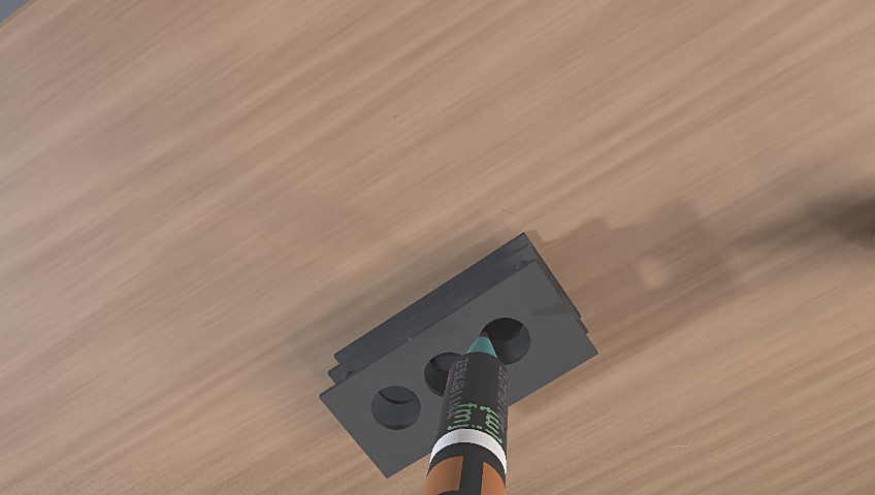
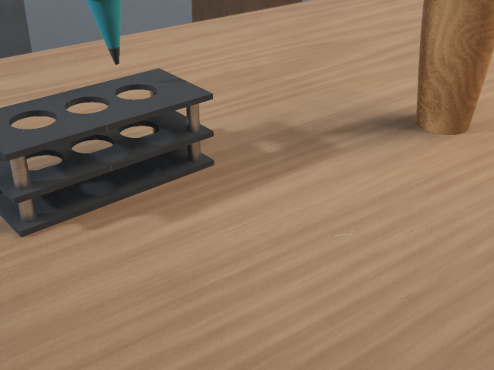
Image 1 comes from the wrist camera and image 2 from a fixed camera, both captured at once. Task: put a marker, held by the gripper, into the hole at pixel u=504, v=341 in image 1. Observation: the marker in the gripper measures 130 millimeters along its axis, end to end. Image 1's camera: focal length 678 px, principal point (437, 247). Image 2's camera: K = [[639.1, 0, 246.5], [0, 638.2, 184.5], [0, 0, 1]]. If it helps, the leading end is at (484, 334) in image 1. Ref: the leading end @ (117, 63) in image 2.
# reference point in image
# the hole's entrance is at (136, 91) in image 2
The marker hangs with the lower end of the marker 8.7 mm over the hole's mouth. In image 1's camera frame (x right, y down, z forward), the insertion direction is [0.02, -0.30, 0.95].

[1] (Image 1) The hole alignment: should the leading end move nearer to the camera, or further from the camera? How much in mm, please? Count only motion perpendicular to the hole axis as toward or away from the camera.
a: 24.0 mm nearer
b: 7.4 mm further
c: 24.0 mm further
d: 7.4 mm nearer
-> b
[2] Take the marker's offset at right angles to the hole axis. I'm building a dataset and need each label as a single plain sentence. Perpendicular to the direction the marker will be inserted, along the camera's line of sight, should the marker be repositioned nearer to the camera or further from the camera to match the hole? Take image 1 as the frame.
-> It should be repositioned further from the camera.
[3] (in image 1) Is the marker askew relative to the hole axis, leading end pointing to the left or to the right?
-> Right
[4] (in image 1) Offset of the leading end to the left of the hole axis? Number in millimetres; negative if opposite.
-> 5.6
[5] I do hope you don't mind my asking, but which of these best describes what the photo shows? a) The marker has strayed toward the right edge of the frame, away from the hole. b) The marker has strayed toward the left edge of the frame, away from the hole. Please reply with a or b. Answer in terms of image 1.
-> b
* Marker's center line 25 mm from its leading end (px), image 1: (478, 376)
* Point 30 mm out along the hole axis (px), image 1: (513, 392)
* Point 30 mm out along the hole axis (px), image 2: (129, 10)
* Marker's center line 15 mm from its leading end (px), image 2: (109, 24)
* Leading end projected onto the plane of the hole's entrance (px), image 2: (119, 85)
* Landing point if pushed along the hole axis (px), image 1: (482, 321)
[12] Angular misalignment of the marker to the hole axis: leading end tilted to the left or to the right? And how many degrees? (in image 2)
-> 5.8 degrees right
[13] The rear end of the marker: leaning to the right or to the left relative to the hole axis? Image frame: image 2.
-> Left
